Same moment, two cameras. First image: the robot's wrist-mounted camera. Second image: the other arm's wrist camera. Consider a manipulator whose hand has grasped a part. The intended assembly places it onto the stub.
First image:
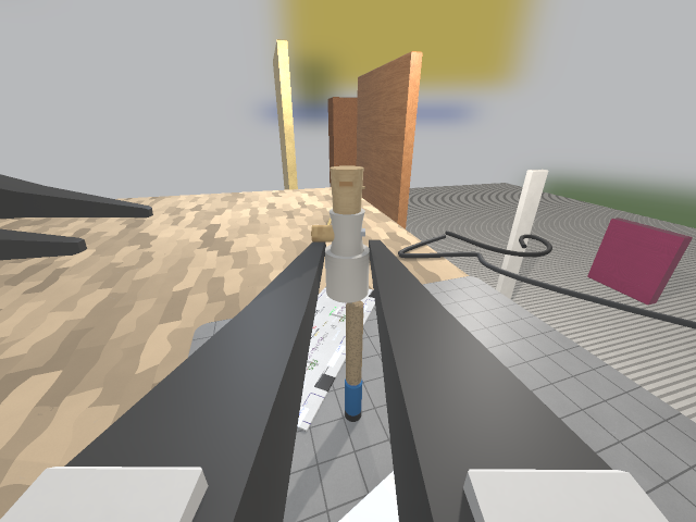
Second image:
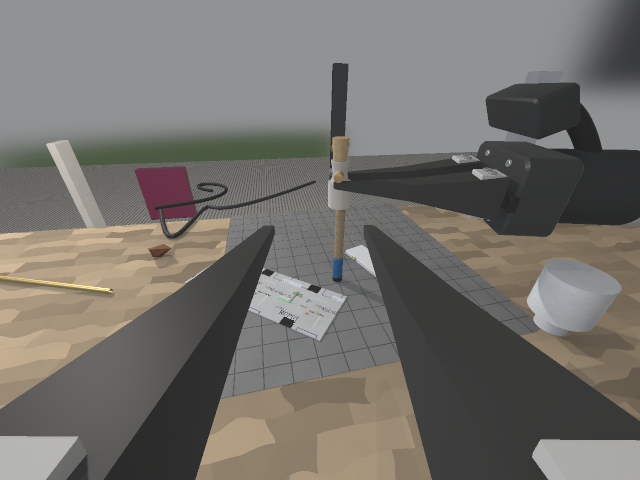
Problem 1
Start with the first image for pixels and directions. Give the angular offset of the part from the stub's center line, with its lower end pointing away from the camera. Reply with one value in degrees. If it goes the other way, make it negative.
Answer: -1
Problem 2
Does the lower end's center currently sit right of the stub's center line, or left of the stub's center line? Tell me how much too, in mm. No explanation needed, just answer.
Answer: 4 mm left
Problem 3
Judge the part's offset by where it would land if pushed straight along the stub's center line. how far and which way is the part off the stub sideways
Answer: 4 mm left
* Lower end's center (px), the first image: (347, 291)
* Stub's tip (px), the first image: (354, 302)
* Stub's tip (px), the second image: (340, 209)
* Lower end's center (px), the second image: (339, 205)
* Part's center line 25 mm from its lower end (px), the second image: (339, 178)
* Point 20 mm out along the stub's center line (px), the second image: (341, 188)
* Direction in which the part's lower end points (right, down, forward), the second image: [0.01, 0.86, 0.50]
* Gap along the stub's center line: 5 mm
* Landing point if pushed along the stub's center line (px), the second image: (338, 211)
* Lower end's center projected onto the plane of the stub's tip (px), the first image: (347, 301)
